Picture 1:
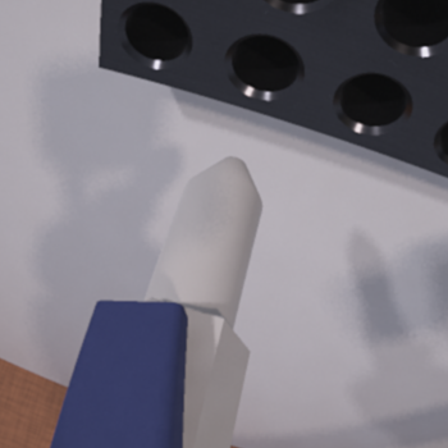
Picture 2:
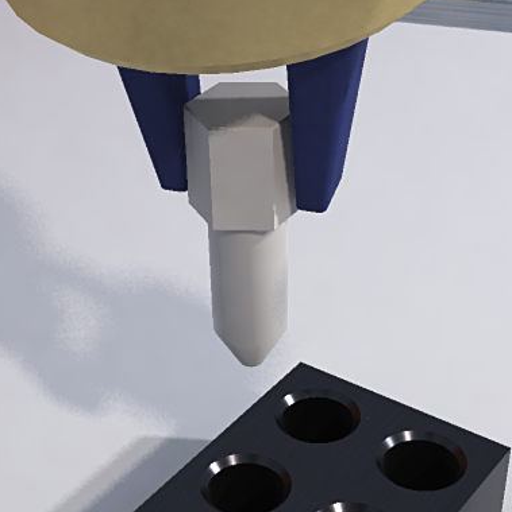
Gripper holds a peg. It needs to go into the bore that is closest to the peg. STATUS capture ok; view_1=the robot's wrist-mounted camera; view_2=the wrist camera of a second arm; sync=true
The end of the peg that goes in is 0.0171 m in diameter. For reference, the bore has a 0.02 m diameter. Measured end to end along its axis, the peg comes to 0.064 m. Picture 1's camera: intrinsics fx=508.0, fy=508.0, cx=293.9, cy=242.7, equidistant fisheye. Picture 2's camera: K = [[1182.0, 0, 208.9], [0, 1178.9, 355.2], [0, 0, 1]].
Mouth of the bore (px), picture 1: [263, 68]
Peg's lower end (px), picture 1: [234, 165]
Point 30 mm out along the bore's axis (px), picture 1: [240, 138]
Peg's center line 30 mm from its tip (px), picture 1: [198, 279]
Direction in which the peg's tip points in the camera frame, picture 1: [0.15, -0.81, 0.57]
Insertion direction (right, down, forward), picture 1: [0.15, -0.81, 0.57]
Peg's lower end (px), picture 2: [251, 359]
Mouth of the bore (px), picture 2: [245, 484]
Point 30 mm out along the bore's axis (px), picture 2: [242, 393]
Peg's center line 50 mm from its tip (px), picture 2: [246, 167]
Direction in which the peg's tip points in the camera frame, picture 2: [0.04, 0.80, 0.60]
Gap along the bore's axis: 42 mm
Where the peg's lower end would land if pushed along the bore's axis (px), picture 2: [255, 491]
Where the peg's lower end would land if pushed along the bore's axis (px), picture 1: [269, 59]

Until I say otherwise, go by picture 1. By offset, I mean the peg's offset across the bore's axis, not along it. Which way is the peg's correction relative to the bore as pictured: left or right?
Left

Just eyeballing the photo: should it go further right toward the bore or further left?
It should go further left.

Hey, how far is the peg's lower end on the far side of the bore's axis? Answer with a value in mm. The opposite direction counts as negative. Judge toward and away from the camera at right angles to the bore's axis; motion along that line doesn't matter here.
-3

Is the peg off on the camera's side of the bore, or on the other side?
the camera's side

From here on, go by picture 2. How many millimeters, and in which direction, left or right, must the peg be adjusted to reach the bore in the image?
2 mm, left

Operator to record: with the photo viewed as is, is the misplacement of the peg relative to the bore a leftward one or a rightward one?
Rightward
